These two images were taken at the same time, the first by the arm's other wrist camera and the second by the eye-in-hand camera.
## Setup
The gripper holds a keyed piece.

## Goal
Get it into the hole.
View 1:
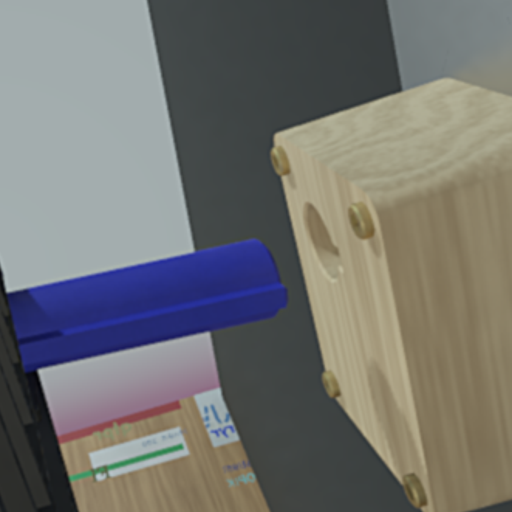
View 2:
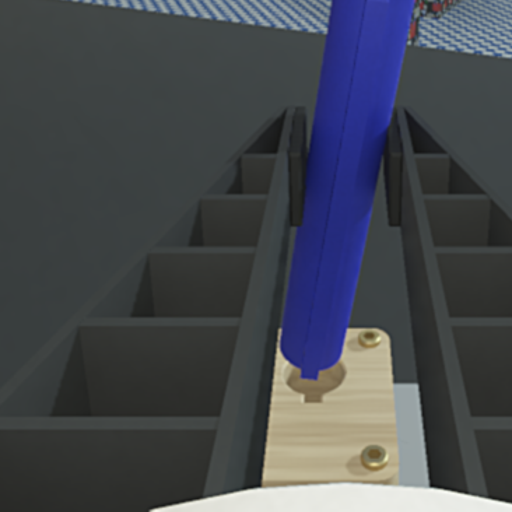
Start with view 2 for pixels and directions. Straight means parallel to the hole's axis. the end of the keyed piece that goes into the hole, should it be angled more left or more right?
right
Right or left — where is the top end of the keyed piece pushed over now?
It is pushed over to the right.
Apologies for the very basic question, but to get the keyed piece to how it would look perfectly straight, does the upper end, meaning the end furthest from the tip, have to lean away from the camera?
Yes
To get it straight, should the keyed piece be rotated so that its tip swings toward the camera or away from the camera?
Toward the camera
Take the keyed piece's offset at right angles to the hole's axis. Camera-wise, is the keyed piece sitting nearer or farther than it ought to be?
nearer
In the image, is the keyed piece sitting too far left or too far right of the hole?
Left
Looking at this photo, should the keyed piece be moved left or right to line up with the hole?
It should be moved right.
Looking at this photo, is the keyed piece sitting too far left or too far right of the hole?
It's sitting too far left.
